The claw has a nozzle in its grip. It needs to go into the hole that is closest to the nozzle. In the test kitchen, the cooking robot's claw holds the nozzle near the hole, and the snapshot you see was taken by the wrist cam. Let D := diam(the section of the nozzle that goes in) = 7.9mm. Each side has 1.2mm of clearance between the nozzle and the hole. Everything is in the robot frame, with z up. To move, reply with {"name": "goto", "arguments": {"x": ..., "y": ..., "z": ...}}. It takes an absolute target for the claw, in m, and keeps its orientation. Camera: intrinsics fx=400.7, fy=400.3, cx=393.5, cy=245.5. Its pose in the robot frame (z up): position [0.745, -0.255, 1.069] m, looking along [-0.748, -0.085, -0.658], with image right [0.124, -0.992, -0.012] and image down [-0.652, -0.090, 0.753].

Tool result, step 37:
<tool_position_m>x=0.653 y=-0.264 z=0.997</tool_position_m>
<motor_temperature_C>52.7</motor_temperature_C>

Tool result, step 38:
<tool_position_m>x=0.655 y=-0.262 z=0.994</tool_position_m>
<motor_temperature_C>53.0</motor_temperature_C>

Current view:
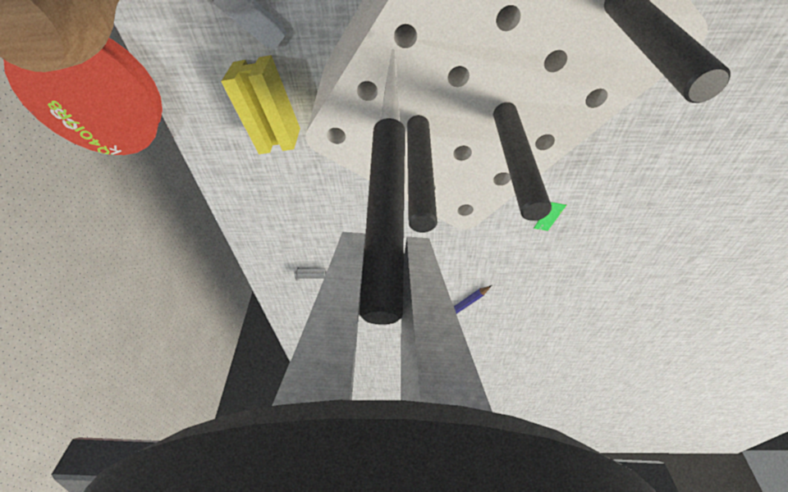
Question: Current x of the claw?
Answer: 0.655
